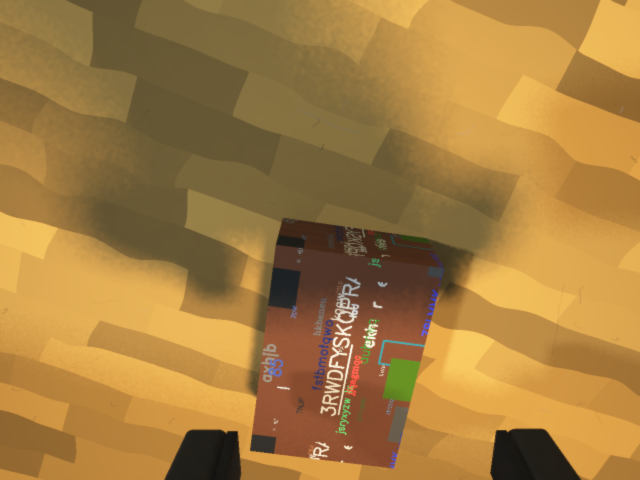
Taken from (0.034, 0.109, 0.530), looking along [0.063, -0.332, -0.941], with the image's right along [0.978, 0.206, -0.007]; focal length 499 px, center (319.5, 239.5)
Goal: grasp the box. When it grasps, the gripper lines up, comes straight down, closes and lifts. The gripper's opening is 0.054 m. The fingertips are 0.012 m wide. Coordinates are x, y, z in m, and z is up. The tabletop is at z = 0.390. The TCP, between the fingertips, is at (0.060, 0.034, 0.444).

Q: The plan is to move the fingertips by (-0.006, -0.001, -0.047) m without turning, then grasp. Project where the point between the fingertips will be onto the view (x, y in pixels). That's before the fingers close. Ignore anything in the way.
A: (334, 336)

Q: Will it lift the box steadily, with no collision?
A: Yes.
